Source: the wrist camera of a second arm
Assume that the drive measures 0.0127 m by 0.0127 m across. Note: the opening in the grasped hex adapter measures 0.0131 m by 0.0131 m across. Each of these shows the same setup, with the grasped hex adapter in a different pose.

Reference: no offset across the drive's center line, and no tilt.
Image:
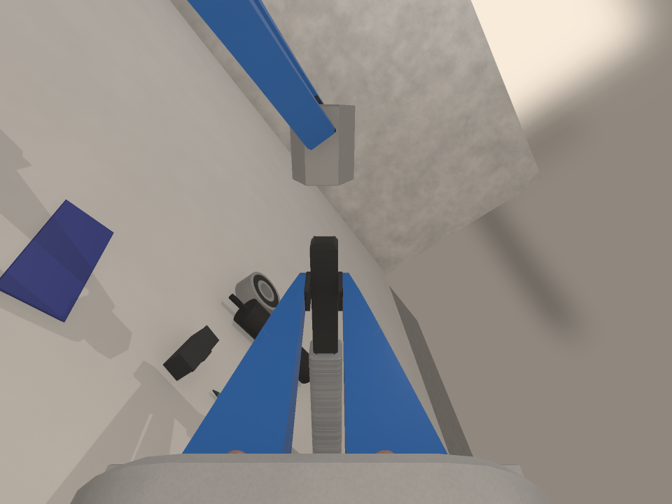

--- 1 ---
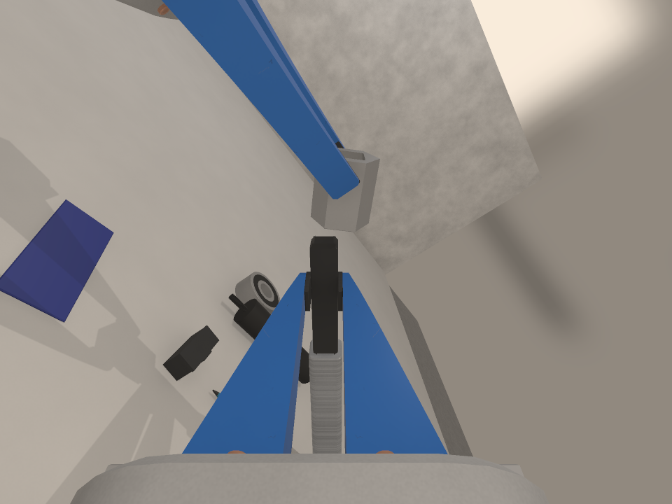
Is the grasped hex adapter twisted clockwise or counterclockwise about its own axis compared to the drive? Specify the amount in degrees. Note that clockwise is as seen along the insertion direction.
0 degrees
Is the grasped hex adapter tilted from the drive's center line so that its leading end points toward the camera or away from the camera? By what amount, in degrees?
3 degrees away
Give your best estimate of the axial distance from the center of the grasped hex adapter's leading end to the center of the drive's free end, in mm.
9.3

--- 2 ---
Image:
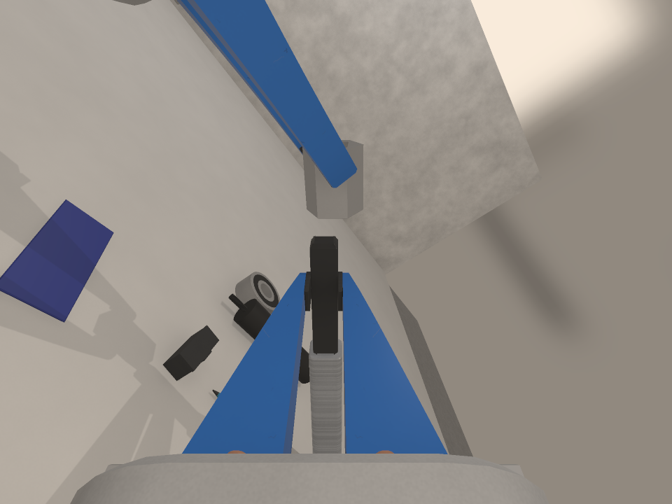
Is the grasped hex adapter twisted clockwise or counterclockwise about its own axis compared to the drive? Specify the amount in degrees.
4 degrees clockwise
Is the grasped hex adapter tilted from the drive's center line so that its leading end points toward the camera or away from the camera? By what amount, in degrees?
3 degrees away
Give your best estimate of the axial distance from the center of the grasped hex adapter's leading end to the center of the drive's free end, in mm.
12.1
